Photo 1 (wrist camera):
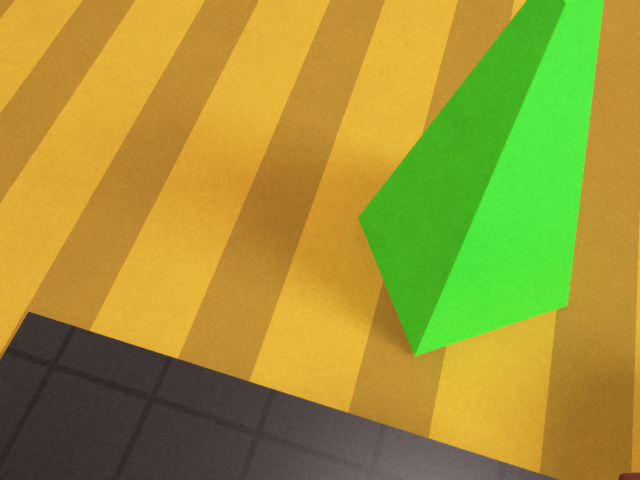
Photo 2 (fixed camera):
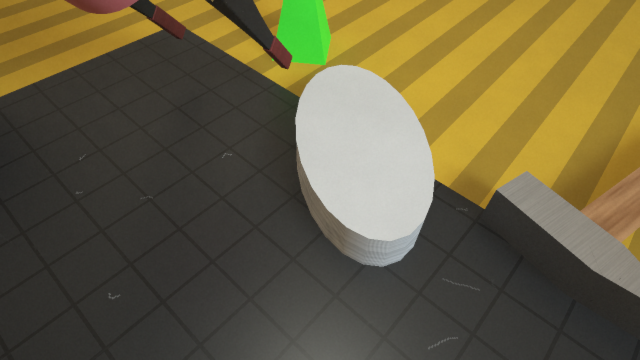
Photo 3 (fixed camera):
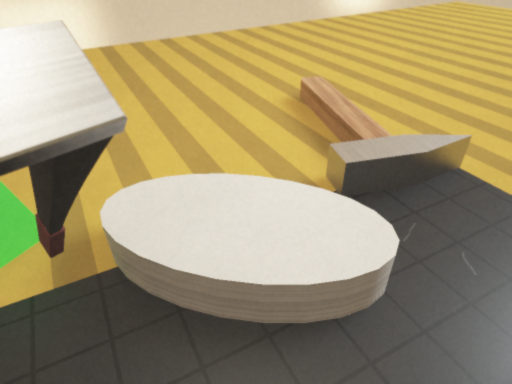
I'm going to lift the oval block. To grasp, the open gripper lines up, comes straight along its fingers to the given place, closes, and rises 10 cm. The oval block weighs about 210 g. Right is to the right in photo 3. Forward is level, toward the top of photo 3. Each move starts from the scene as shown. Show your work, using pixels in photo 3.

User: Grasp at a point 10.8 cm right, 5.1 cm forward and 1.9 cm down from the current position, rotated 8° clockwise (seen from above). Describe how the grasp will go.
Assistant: Open fingertips: (151, 287) and (289, 213)
Their height above the table: 1.0 cm
Way in: a finger hits the oval block at (322, 203).
Answer: A finger hits the oval block on the way in.

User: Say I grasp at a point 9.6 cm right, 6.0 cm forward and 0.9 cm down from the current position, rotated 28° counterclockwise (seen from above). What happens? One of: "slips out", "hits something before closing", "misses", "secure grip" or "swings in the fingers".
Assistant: Open fingertips: (167, 284) and (231, 177)
Their height above the table: 2.0 cm
Way in: clear.
The fingers overlap it by 1.1 cm from their tips.
Width at the pads: 7.6 cm
Once gripped, the pads press on it about 5° from head-on.
Weight: about 210 g
Center of mass: (242, 237)
The pads can hold that.
Answer: secure grip

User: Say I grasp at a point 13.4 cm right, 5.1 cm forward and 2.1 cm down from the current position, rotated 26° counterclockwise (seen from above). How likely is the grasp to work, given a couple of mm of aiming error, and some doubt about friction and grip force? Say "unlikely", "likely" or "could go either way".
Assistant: Open fingertips: (254, 315) and (295, 200)
Their height above the table: 0.8 cm
Way in: clear.
The fingers overlap it by 2.6 cm from their tips.
Width at the pads: 7.5 cm
Once gripped, the pads press on it about 10° from head-on.
Weight: about 210 g
Center of mass: (242, 237)
The pads can hold that.
Answer: likely
